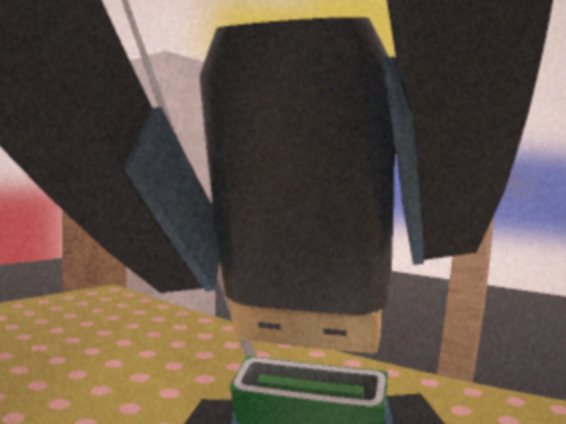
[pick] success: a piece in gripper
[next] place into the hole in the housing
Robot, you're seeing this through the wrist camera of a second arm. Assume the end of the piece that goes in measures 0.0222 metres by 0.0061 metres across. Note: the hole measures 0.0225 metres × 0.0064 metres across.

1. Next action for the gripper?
It's lined up and straight, so slide it straight in.
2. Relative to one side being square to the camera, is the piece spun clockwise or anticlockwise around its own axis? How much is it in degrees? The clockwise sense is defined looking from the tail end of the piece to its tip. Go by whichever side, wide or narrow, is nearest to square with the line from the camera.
clockwise, 15 deg
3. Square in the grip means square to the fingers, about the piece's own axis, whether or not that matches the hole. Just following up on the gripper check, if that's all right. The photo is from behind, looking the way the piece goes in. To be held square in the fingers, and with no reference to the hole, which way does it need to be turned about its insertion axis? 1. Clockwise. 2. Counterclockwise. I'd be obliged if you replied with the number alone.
2
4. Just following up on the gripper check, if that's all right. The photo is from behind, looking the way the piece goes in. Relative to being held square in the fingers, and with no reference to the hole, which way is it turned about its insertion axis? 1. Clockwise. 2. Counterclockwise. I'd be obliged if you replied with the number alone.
1
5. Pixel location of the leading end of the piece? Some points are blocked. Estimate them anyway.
(307, 336)
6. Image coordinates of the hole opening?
(309, 380)
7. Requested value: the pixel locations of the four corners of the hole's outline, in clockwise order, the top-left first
(251, 361), (379, 375), (375, 401), (239, 384)
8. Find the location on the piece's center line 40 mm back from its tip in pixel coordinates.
(292, 63)
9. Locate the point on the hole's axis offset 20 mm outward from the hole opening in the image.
(304, 274)
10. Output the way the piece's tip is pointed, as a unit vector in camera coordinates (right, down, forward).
[0.05, 0.92, 0.39]
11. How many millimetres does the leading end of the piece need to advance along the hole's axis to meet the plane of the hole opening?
9.3 mm
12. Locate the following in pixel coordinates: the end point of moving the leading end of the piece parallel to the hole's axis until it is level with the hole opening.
(309, 381)
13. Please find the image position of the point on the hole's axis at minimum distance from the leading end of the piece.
(307, 336)
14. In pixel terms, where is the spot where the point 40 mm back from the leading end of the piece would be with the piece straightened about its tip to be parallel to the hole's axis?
(293, 63)
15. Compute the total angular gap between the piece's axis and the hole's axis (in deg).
0 deg
